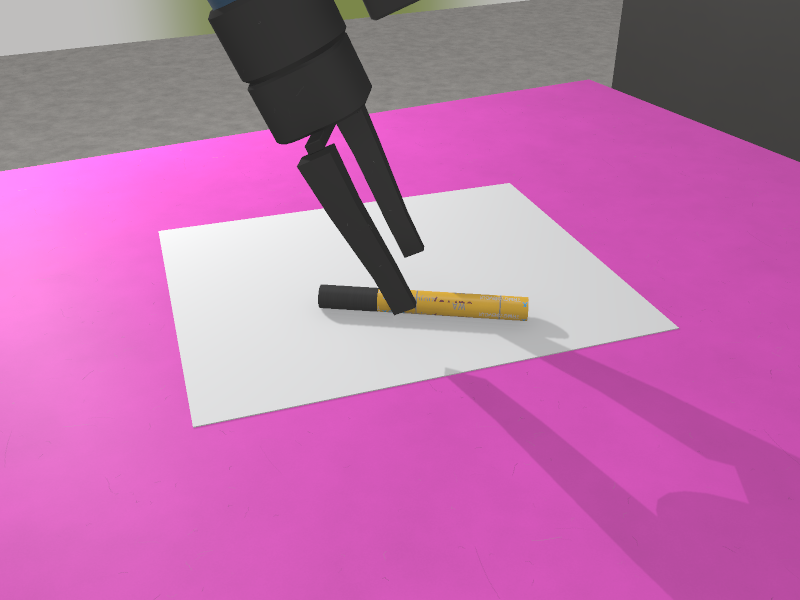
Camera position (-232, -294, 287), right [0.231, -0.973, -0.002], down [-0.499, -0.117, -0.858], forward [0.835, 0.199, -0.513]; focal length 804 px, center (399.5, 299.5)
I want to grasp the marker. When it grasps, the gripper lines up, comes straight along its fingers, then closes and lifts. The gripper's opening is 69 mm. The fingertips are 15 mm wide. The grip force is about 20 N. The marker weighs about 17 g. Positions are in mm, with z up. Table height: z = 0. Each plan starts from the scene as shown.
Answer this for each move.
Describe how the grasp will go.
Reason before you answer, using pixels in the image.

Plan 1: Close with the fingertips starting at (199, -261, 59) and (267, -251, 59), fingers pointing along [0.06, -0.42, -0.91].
Open fingertips: (512, 261) and (509, 213)
Their height above the table: 59 mm
Way in: clear.
Between the pads: nothing. They close 44 mm short of it.
Answer: The fingers miss it, and close on air.

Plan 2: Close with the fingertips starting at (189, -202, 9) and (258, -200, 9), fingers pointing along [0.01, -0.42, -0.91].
Open fingertips: (411, 327) and (430, 275)
Their height above the table: 9 mm
Way in: clear.
The fingers overlap it by 10 mm from their tips.
Width at the pads: 15 mm
Once gripped, the pads press on it about 5° from head-on.
Weight: about 17 g
Center of mass: (422, 302)
The pads can hold that.
Answer: It's held firmly, and lifts cleanly.

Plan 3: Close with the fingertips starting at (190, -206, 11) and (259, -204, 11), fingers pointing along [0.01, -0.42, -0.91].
Open fingertips: (418, 324) and (437, 272)
Their height above the table: 11 mm
Way in: clear.
The fingers overlap it by 8 mm from their tips.
Width at the pads: 15 mm
Once gripped, the pads press on it about 10° from head-on.
Weight: about 17 g
Center of mass: (422, 302)
The pads can hold that.
Answer: It's held firmly, and lifts cleanly.

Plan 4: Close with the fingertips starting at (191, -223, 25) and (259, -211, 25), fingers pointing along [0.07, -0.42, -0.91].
Open fingertips: (445, 309) and (447, 257)
Their height above the table: 25 mm
Way in: clear.
Between the pads: nothing. They close 6 mm short of it.
Answer: The fingers miss it, and close on air.

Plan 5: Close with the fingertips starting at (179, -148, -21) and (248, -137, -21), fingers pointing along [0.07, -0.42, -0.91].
Open fingertips: (328, 363) and (342, 308)
Their height above the table: -21 mm
Way in: a finger hits the table at (298, 342).
Answer: A finger hits the table on the way in.

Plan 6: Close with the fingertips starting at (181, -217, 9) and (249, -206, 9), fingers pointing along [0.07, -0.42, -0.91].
Open fingertips: (433, 337) and (436, 283)
Their height above the table: 9 mm
Way in: clear.
The fingers overlap it by 11 mm from their tips.
Width at the pads: 15 mm
Once gripped, the pads press on it about 5° from head-on.
Weight: about 17 g
Center of mass: (422, 302)
The pads can hold that.
Answer: It's held firmly, and lifts cleanly.
